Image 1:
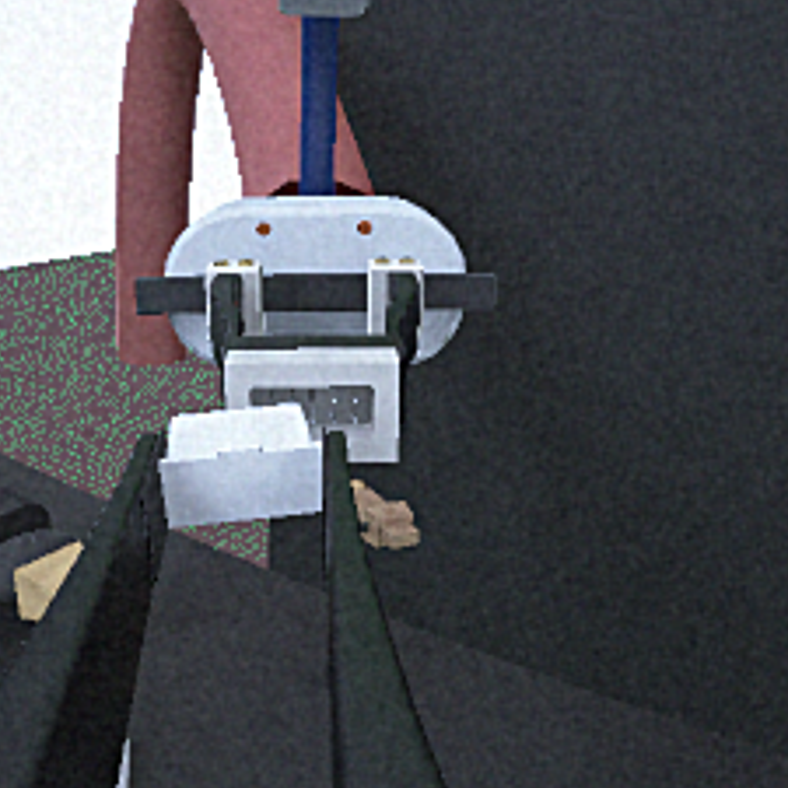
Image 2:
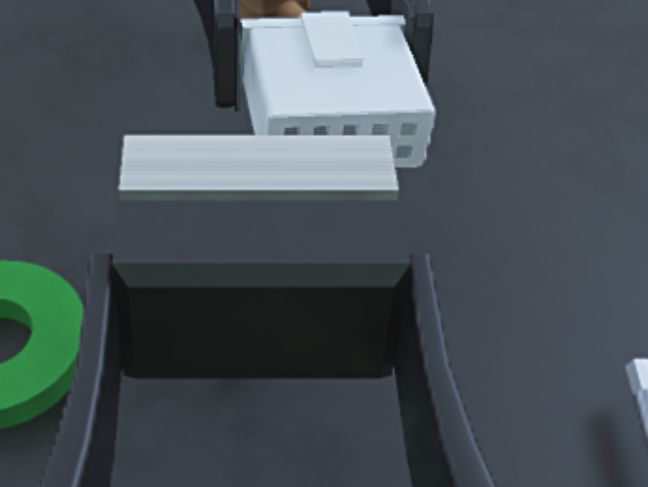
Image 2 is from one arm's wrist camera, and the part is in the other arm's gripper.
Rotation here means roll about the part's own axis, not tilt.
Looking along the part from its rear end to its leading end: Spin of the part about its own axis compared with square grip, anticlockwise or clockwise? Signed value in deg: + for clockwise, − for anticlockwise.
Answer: -3

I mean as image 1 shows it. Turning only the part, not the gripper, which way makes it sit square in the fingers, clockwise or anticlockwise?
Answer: clockwise

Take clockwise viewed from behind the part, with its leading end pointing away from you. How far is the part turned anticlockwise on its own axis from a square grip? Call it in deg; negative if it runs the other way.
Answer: 3
